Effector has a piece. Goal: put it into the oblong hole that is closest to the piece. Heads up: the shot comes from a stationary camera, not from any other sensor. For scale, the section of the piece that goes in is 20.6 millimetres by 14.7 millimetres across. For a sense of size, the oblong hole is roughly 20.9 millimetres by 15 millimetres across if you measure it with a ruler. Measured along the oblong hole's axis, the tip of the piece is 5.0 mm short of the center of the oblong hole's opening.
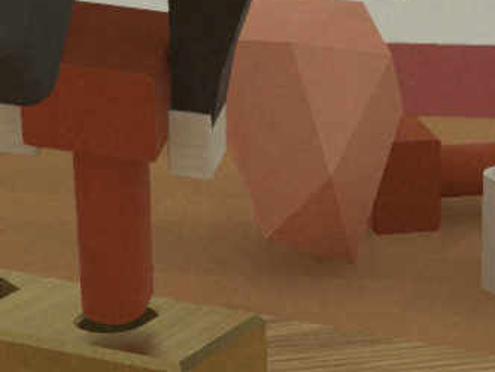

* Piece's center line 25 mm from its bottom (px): [113, 207]
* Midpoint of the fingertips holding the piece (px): [111, 149]
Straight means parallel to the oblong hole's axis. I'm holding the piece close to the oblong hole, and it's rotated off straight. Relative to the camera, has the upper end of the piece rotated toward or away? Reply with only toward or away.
toward
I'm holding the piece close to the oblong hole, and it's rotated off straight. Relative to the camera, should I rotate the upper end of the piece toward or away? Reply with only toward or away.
away
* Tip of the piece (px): [118, 298]
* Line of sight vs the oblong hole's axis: 70°
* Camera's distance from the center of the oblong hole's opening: 47.7 cm
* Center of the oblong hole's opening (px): [117, 315]
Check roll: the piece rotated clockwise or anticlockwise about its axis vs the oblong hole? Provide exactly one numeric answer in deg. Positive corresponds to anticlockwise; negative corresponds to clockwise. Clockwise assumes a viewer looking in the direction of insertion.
16
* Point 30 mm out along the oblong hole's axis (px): [112, 191]
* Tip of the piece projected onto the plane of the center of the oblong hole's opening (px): [119, 318]
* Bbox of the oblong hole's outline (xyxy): [78, 300, 157, 331]
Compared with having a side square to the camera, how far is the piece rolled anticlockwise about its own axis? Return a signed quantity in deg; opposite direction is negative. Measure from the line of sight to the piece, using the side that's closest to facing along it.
-18
